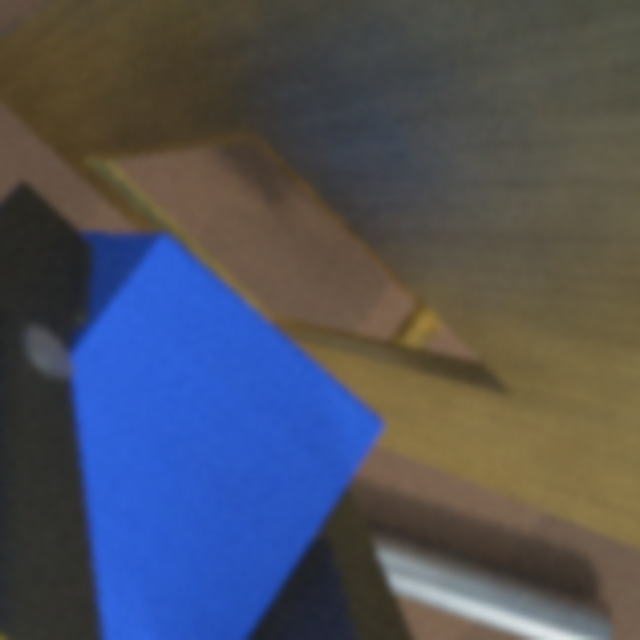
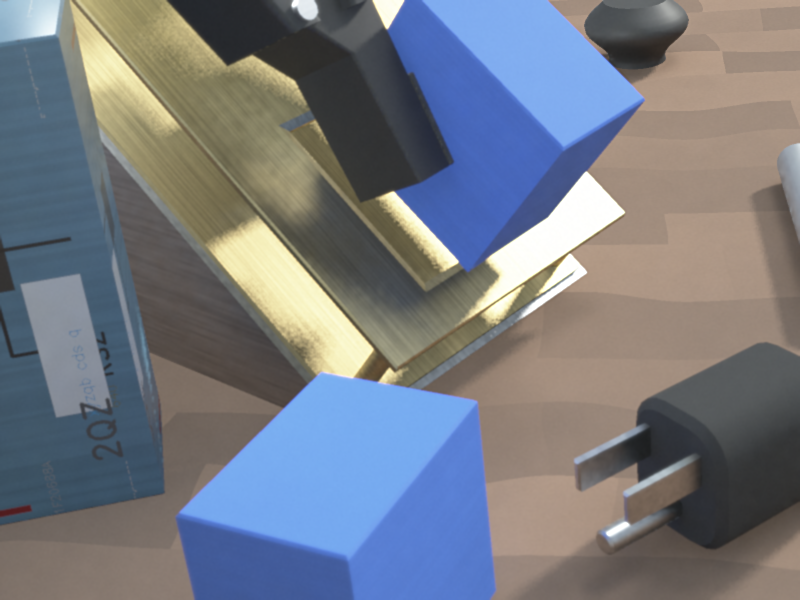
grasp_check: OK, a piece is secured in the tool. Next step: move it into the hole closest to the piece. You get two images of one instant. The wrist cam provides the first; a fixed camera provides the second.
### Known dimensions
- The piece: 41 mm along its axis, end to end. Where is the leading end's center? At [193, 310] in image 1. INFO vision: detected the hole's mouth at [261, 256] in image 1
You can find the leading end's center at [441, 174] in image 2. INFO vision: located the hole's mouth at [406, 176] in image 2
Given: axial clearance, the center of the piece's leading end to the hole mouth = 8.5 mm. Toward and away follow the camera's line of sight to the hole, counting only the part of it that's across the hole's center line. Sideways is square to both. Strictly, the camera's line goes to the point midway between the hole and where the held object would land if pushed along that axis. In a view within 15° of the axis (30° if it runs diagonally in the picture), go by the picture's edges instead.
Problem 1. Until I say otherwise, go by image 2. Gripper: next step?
Tilt the piece's back end 2° toward the camera, pivoting on its leading end. Move the piece 6.0 mm left and 2.0 mm away from the camera. Then slide it straight in.
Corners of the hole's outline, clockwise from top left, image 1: [97, 166], [258, 147], [488, 379], [264, 324]
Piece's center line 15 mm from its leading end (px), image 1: [116, 416]
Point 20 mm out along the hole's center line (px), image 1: [150, 397]
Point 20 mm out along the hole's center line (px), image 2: [443, 120]
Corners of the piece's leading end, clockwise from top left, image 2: [333, 127], [418, 85], [544, 218], [466, 270]
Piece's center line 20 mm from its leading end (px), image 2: [482, 114]
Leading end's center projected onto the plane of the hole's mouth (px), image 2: [425, 197]
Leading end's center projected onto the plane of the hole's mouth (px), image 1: [238, 254]

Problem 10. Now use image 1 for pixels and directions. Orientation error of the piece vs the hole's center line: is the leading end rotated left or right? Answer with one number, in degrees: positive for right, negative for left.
-2

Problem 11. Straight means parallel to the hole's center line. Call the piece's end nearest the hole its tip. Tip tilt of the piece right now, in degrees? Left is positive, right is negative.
+2°
